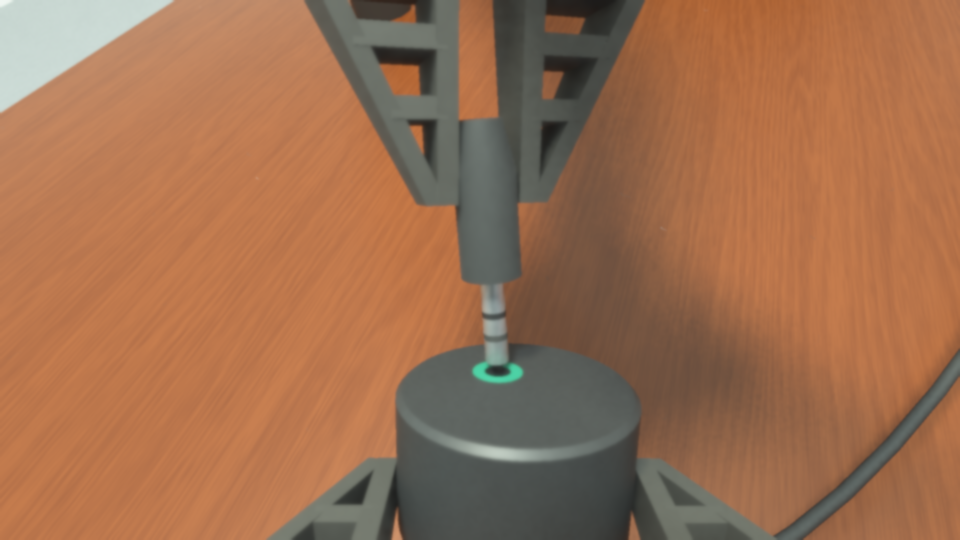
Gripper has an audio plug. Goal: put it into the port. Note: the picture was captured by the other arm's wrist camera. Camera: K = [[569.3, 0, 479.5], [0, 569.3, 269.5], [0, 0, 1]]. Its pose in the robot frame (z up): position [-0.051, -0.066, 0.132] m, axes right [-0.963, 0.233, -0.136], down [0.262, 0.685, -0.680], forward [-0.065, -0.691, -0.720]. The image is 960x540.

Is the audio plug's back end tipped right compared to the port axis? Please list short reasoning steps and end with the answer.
Tip at x=497, y=363
30 mm back along its center line: x=483, y=164
If it were straight, that would be at x=503, y=163
The difference has a component of 19.5 px left
At about 7.23 px/mm, that's 19.5 / 7.23 = 2.7 mm
Its back end leans asin(2.7 / 30) = 5° that way, so its tip points right
Final answer: No

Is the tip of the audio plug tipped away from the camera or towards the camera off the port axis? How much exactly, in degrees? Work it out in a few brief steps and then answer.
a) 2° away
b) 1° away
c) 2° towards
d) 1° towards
If it were straight, the audio plug would be seen about 66° from end-on
It's seen about 64° from end-on
Its back end leans 66 - 64 = 2° towards the camera, so its tip points away from the camera
Final answer: a

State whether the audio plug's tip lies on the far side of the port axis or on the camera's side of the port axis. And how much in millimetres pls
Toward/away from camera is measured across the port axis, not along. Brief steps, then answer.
Tip at x=497, y=363, port at x=497, y=371
Gap along the axis ≈ 0.7 mm
Pushed straight in, it lands at x=497, y=367
Its miss has a component of 4.1 px away from the camera
Scale that way ≈ 2.77 px/mm
Offset = 4.1 / 2.77 = 1.5 mm
Final answer: Far side, 1.5 mm

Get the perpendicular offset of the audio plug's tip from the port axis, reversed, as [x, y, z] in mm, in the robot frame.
[0.2, 1.2, 0.8]

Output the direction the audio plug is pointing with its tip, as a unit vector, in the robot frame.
[0.16, 0.48, -0.86]

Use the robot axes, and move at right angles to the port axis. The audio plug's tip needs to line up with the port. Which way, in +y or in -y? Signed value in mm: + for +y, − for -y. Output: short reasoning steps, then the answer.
Move right ≈ 0.1 mm, along [-0.95, 0.28, -0.13]
Move away from the camera ≈ -1.5 mm, along [-0.17, -0.83, -0.53]
y: 0.1 × 0.28 + -1.5 × -0.83 = 1.3 mm
Final answer: 1.3

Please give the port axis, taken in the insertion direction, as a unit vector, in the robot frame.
[0.26, 0.49, -0.84]

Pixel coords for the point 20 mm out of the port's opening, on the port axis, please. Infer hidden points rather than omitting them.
x=501, y=240

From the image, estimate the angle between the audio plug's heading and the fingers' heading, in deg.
8°

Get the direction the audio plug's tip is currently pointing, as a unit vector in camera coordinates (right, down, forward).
[0.07, 0.96, 0.28]
